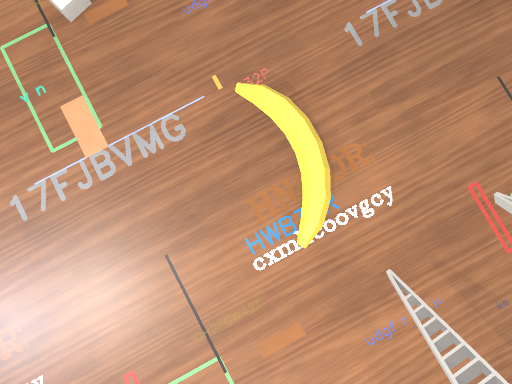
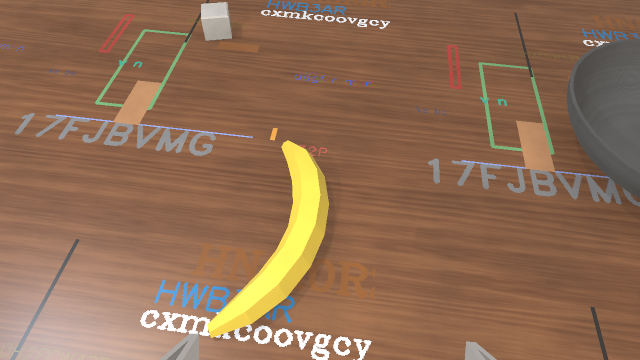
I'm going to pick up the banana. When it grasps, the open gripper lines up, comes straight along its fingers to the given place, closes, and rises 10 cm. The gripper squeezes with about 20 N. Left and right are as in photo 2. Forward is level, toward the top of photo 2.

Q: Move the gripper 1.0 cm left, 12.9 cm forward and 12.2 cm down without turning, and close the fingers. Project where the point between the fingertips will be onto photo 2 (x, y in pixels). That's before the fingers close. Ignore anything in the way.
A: (308, 219)

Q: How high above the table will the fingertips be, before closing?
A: 1.0 cm

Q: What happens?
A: It's held firmly, and lifts cleanly.
